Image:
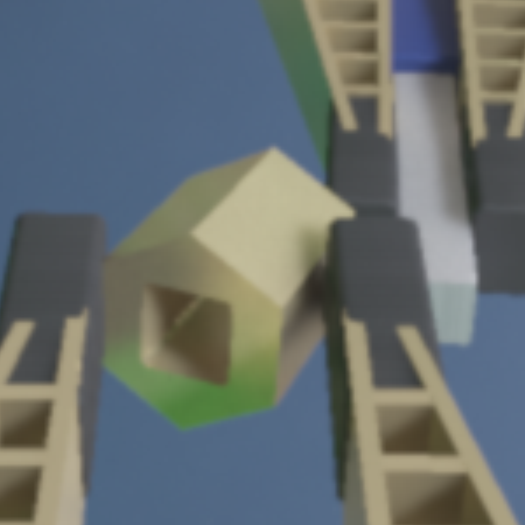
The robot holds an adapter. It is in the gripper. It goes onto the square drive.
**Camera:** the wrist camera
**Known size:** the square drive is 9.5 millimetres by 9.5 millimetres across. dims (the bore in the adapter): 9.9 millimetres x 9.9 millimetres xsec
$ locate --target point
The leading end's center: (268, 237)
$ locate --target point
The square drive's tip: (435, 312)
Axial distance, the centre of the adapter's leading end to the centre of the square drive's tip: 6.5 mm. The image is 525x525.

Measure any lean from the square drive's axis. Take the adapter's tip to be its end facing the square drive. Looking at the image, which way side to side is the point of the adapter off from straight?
Right

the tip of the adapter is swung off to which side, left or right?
right

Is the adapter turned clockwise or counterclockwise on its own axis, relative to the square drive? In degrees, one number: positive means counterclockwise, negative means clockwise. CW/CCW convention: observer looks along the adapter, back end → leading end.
-1

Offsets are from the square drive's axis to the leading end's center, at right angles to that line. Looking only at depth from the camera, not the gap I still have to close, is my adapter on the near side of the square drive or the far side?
It's on the near side.

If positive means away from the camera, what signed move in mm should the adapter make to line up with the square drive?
+15.5 mm

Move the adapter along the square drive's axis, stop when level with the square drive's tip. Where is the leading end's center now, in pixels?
(271, 206)

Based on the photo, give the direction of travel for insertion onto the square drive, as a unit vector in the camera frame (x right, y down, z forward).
[0.09, -0.51, 0.85]

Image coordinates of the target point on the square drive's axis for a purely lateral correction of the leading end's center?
(437, 346)

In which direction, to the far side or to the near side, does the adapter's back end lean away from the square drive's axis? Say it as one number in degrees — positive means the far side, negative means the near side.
-10

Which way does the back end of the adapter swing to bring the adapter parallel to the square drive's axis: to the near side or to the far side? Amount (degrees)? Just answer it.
10 degrees to the far side

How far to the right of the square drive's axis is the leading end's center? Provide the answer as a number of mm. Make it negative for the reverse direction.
-20.0

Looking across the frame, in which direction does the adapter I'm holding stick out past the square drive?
To the left.
